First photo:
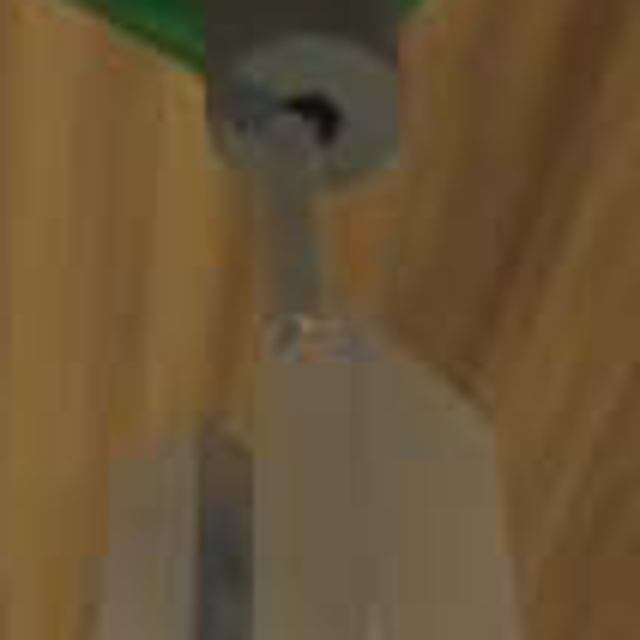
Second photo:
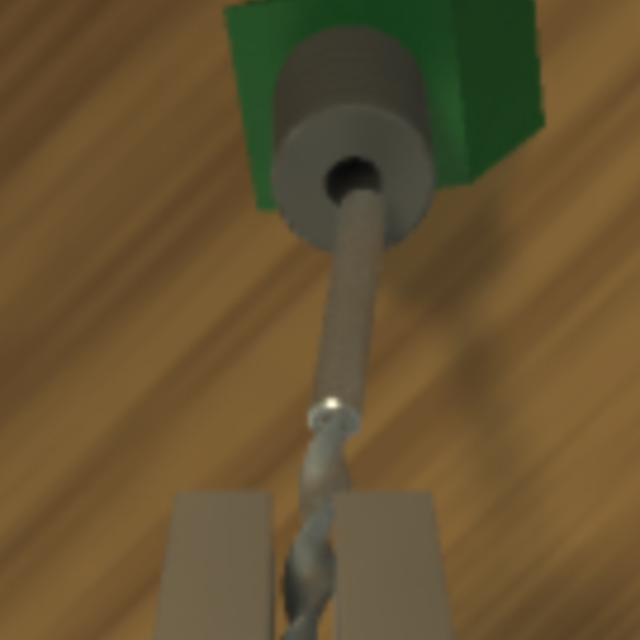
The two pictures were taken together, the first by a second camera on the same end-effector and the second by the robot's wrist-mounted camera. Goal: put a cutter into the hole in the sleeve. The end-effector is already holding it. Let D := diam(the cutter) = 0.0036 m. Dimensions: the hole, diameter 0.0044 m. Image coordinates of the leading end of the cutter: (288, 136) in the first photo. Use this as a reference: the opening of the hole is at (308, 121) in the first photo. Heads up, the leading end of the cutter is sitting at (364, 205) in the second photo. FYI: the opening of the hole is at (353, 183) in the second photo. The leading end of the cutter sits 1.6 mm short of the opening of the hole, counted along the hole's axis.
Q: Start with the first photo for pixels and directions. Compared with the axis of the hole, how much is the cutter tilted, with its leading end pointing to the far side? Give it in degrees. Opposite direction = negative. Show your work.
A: If it were straight, the cutter would be seen about 38° from end-on
It's seen about 27° from end-on
Its tail end leans 38 - 27 = 11° to the near side, so its leading end points to the far side
Answer: +11
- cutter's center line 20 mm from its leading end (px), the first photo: (295, 299)
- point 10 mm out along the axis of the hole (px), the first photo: (320, 226)
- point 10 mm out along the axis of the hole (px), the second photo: (356, 242)
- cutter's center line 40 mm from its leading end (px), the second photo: (311, 580)
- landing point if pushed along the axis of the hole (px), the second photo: (364, 196)
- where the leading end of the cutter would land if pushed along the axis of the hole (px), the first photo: (286, 120)
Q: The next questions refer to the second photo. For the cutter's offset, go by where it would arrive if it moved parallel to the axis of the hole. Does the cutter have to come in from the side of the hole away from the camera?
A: Yes
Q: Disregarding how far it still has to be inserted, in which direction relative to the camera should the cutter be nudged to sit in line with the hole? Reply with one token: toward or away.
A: toward
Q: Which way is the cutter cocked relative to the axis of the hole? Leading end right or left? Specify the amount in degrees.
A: right, 7 deg
